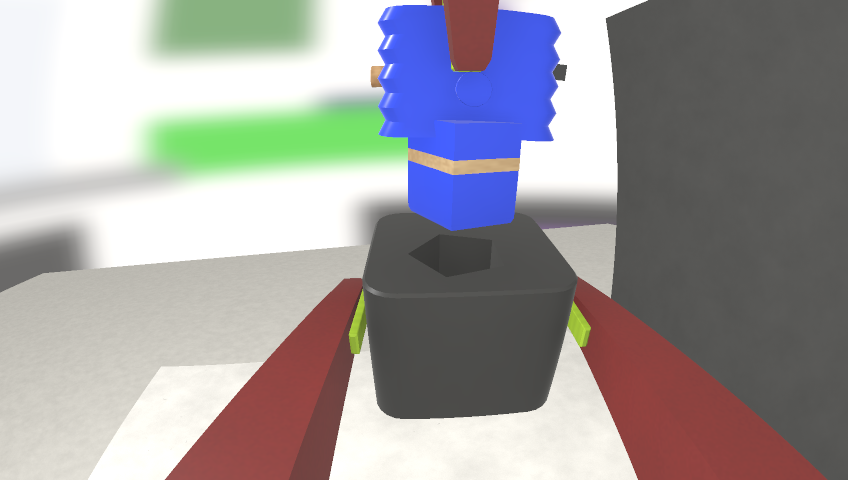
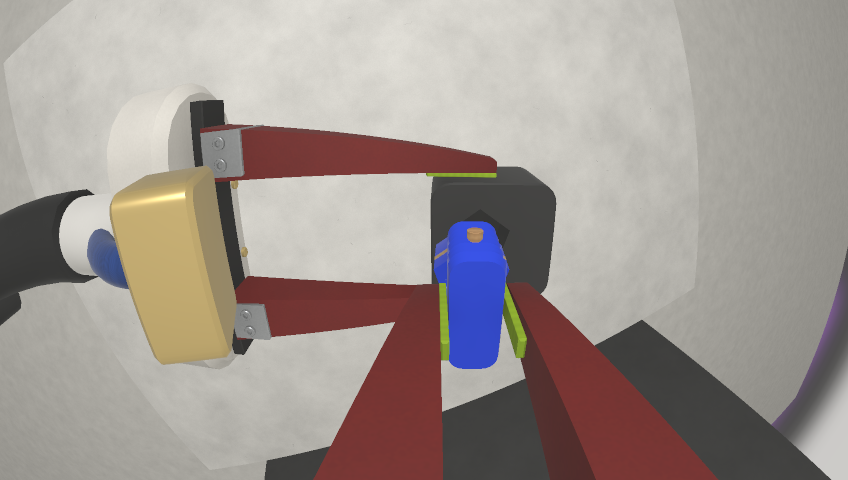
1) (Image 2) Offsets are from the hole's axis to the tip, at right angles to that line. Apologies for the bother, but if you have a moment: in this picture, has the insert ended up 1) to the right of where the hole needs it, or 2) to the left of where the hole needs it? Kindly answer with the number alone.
2

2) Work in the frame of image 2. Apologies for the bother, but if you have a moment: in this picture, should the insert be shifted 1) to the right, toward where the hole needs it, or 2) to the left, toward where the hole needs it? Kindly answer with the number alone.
1

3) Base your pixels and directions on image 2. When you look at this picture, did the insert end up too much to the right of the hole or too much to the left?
left

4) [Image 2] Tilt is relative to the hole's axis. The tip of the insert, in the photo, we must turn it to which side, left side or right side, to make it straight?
left
